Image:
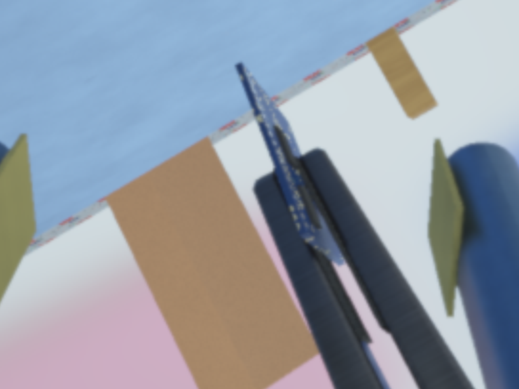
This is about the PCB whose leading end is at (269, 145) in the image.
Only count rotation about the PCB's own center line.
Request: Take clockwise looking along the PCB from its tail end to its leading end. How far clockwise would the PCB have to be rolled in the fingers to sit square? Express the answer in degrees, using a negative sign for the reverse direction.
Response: 5.7
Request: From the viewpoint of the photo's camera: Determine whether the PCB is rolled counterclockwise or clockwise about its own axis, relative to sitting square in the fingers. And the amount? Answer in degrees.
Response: 5.7 degrees clockwise
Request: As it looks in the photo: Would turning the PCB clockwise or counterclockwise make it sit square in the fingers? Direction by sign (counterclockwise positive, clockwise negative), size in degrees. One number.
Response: 5.7
